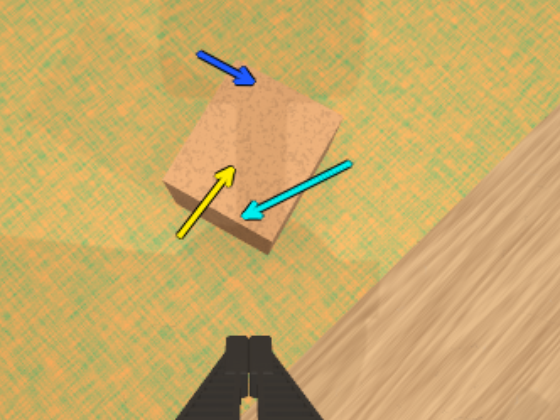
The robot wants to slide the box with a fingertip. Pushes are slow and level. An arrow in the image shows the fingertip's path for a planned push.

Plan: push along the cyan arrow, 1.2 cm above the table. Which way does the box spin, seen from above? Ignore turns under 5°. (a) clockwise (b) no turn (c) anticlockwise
a
